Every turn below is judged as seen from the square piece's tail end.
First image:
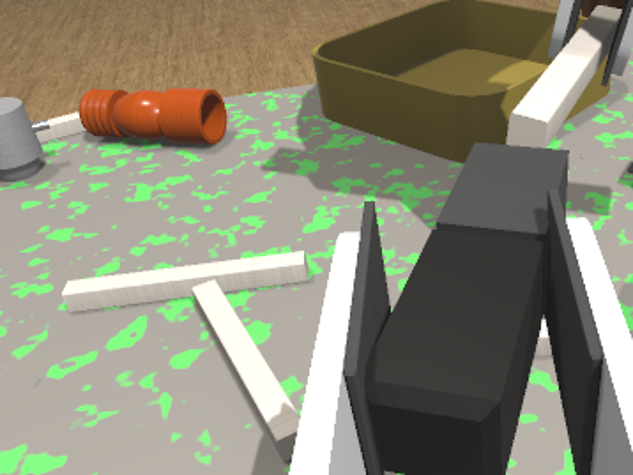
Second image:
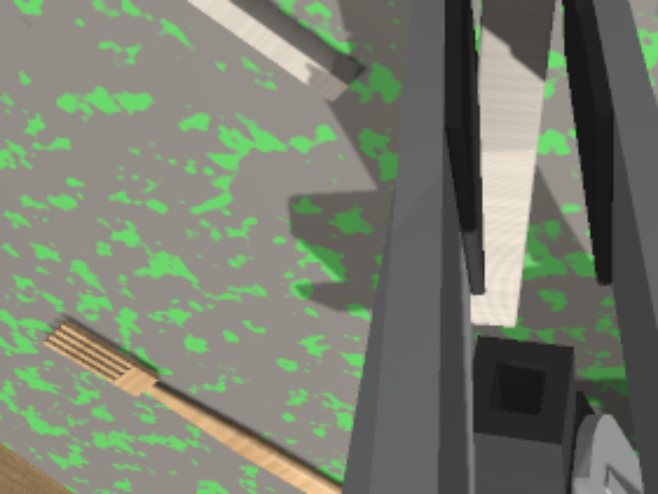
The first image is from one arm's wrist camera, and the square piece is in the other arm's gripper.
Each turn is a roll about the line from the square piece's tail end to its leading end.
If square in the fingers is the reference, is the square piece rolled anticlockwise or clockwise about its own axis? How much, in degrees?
Clockwise, 5 degrees
